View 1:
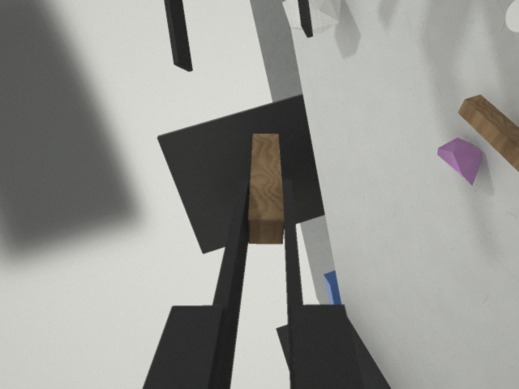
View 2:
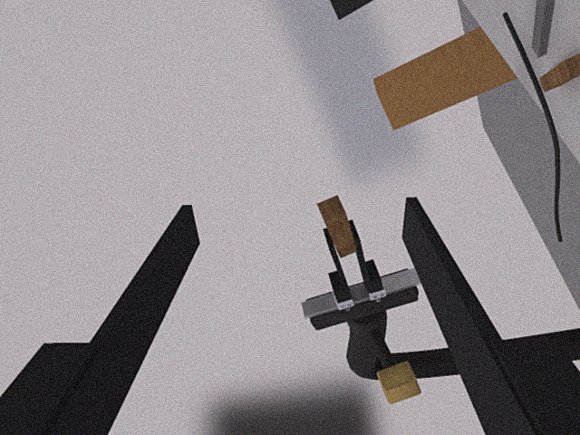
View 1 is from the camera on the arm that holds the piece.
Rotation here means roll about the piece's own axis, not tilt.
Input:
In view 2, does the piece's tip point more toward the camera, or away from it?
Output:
toward

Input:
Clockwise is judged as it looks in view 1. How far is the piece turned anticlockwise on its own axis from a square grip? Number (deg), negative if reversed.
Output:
-5

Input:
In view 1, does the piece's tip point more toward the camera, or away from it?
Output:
away
